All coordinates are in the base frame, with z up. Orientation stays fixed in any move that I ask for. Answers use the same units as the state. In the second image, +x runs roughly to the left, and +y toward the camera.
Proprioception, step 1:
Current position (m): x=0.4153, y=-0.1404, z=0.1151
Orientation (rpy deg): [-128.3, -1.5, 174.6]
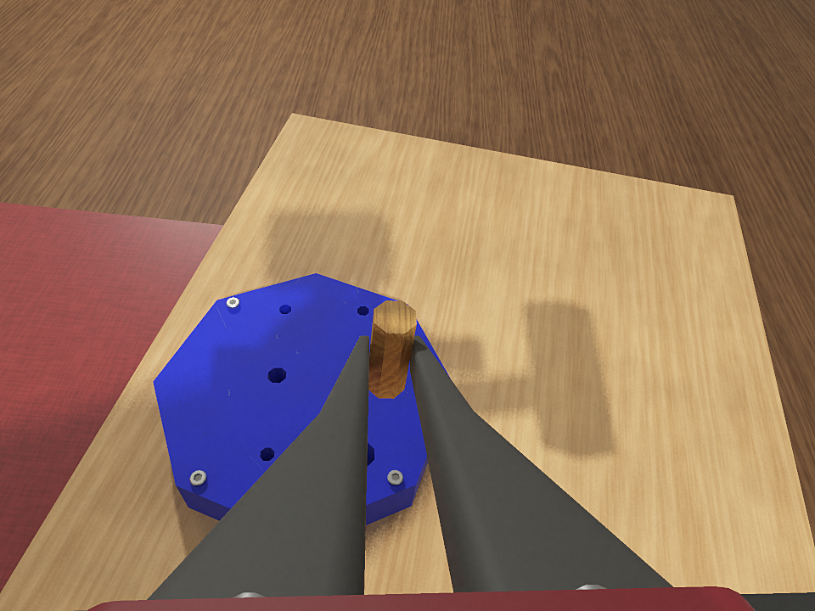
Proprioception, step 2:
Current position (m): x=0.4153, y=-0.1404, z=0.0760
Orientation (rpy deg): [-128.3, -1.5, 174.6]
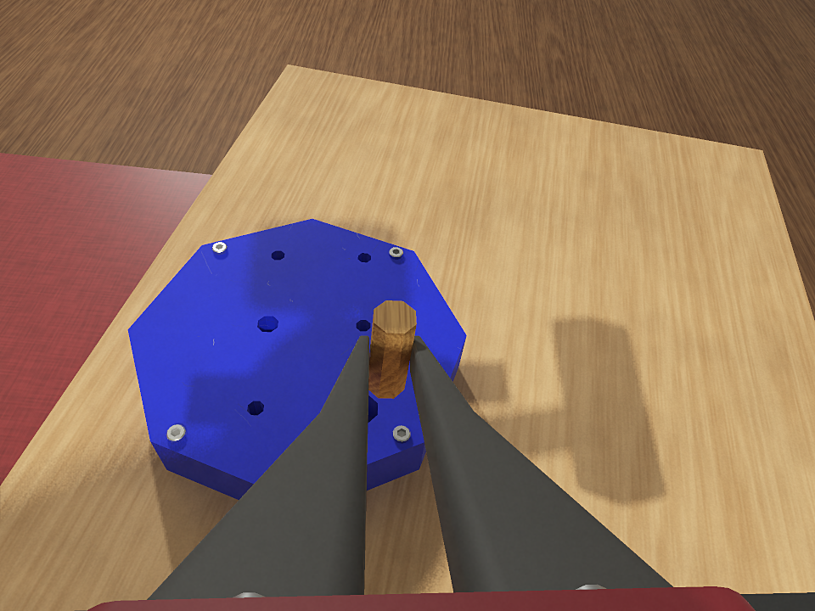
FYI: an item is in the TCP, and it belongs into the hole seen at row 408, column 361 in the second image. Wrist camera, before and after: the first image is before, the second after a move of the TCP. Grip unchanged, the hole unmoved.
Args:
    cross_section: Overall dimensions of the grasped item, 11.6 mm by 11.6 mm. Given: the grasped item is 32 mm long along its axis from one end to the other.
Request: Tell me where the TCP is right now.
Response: x=0.4153, y=-0.1404, z=0.0760
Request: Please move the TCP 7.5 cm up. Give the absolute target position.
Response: x=0.4153, y=-0.1404, z=0.1510
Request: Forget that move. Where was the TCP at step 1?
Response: x=0.4153, y=-0.1404, z=0.1151
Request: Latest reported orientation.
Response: [-128.3, -1.5, 174.6]
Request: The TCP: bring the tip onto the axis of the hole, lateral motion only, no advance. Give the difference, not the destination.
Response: x=0.0058, y=-0.0130, z=0.0000
